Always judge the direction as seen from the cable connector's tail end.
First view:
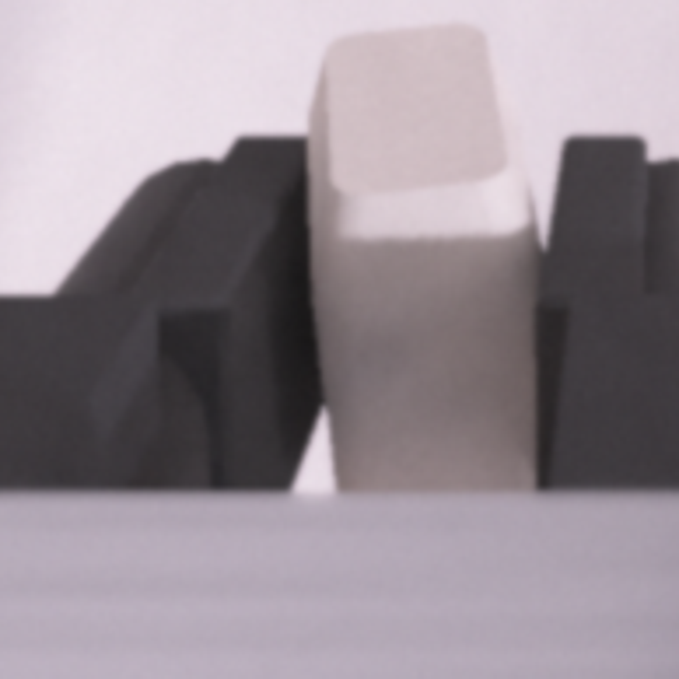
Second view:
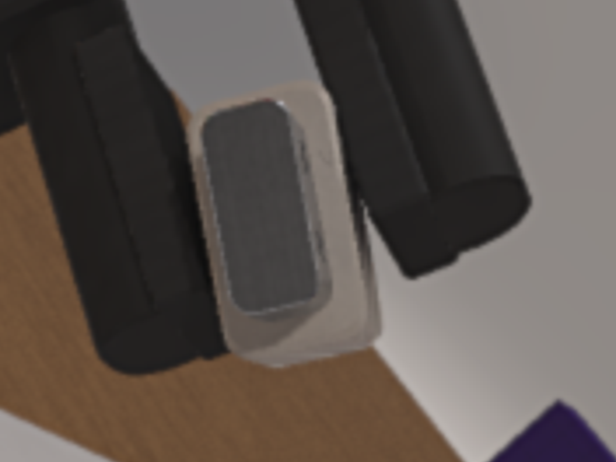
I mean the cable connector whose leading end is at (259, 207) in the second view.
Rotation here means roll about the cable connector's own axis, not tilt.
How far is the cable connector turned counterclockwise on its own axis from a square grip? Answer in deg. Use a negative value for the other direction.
9
